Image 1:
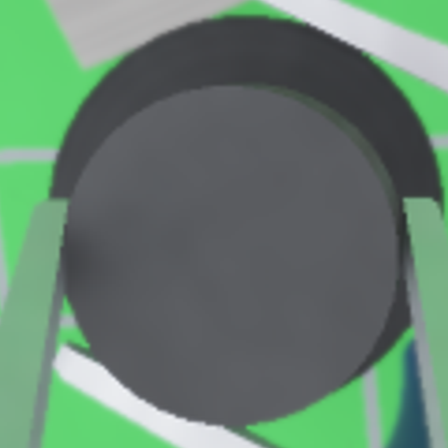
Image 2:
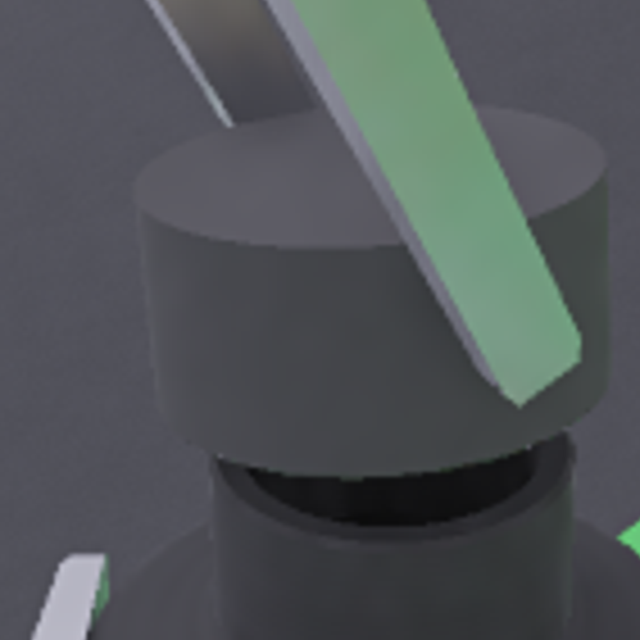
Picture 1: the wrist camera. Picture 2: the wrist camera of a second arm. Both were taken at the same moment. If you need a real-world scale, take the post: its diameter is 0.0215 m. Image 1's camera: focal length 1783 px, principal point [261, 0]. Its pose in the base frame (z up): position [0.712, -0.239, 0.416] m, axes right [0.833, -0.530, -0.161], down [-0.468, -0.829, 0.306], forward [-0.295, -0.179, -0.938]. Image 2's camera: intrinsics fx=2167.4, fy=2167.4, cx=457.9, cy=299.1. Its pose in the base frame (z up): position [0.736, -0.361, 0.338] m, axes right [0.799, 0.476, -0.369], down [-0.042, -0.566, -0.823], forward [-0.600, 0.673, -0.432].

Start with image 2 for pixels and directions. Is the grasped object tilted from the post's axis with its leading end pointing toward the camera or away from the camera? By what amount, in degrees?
Toward, 7 degrees

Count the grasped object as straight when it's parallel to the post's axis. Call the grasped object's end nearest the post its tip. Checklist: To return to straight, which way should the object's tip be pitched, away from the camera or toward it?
The tip should be pitched 7° away from the camera.

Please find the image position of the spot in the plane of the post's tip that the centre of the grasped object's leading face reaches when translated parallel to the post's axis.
[385, 446]

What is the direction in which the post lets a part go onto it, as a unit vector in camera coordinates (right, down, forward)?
[-0.01, 0.89, 0.46]

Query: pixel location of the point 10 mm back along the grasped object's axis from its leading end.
[373, 216]

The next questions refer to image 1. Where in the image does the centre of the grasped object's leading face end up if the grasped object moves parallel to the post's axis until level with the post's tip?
[247, 233]

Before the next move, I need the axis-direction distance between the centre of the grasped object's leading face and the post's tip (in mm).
4.4 mm

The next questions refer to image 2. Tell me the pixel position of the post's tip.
[392, 444]

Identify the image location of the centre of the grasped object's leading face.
[384, 381]

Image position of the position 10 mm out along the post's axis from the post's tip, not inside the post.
[391, 291]

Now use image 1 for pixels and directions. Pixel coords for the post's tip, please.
[247, 228]

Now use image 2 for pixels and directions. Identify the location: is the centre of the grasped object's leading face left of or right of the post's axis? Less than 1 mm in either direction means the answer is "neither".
neither

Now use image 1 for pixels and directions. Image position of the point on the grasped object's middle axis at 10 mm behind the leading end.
[232, 252]

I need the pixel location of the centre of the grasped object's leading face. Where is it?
[248, 239]
